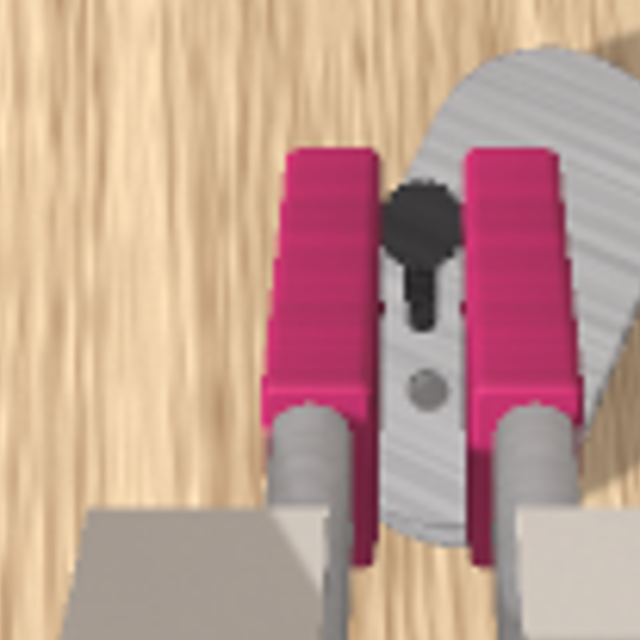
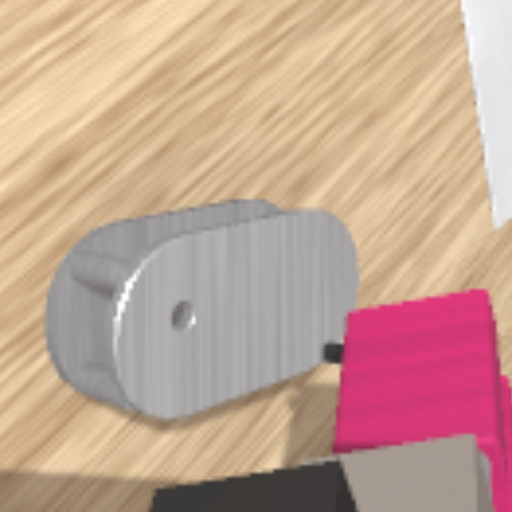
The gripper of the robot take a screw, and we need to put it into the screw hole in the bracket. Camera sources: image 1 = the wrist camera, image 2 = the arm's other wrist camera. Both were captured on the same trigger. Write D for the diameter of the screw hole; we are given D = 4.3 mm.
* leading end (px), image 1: (421, 318)
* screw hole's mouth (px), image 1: (428, 389)
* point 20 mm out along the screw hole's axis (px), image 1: (422, 346)
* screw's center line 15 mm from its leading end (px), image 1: (421, 257)
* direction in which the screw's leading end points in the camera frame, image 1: [0.00, 0.53, 0.85]
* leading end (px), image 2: (327, 352)
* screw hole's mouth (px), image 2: (182, 316)
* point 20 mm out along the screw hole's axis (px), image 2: (277, 340)
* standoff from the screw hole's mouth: 29.1 mm
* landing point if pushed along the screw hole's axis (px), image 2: (185, 315)
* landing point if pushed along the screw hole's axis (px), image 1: (430, 385)
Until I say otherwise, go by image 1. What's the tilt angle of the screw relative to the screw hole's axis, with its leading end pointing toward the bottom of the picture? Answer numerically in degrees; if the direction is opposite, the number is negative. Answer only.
6
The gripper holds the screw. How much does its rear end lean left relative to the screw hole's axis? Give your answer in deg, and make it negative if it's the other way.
-2
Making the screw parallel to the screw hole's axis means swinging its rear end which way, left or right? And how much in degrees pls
left, 2°
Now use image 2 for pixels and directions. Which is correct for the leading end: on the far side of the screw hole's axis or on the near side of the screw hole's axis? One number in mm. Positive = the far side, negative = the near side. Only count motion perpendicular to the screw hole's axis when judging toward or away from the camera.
0.4
